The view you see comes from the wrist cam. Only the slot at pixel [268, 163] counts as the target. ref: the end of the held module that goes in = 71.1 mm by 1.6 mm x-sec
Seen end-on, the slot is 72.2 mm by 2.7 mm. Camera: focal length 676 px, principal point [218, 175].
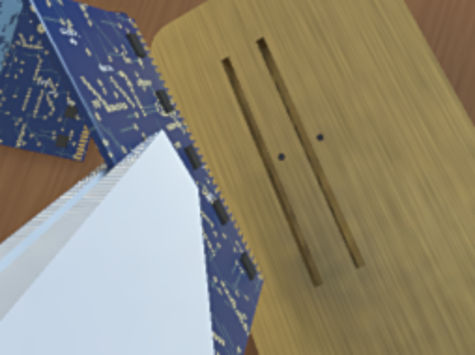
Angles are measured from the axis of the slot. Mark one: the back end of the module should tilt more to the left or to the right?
left

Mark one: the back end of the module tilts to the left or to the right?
right

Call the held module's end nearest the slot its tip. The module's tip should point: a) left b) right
b

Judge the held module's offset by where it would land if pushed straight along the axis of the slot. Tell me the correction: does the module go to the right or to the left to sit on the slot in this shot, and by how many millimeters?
To the right, 9.7 millimeters

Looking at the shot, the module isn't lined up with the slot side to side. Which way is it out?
Left

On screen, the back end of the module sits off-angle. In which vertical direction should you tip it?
Up

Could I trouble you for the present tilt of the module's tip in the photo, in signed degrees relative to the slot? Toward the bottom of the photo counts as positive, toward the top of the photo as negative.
-23°

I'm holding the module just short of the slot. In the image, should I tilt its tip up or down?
Down

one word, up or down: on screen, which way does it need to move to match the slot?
up
